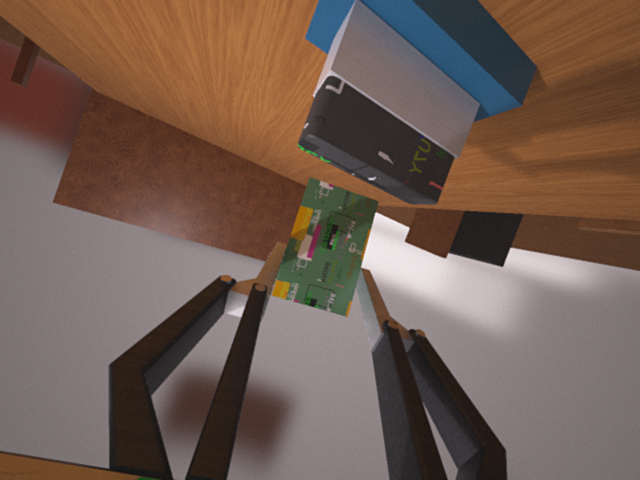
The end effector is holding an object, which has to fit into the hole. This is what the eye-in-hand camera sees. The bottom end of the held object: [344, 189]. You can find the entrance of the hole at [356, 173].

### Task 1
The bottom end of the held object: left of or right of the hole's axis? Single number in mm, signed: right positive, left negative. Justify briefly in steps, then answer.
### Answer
Tip at [344, 189], hole at [356, 173]
Gap along the axis ≈ 14.6 mm
Pushed straight in, it lands at [351, 170]
Its miss has a component of 5.0 px left
Scale that way ≈ 1.36 px/mm
Offset = 5.0 / 1.36 = 3.7 mm
Answer: -3.7

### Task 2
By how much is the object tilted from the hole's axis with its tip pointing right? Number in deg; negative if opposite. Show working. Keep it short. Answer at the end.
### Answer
Tip at [344, 189]
50 mm back along its center line: [325, 255]
If it were straight, that would be at [320, 253]
The difference has a component of 4.9 px right
At about 1.4 px/mm, that's 4.9 / 1.4 = 3.5 mm
Its rear end leans asin(3.5 / 50) = 4° that way, so its tip points left
Answer: -4

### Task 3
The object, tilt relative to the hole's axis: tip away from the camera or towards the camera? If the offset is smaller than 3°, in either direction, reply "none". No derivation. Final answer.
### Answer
away

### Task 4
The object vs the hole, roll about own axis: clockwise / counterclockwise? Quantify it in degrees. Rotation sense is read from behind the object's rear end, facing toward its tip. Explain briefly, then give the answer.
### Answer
Across its tip, its midline runs from [311, 177] to [376, 200]
Matched to the hole, that would run from [313, 174] to [372, 202]
So it's rolled about 14° counterclockwise
Answer: counterclockwise, 14°
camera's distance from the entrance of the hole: 17.4 cm
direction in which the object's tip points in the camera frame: [0.28, -0.95, 0.15]
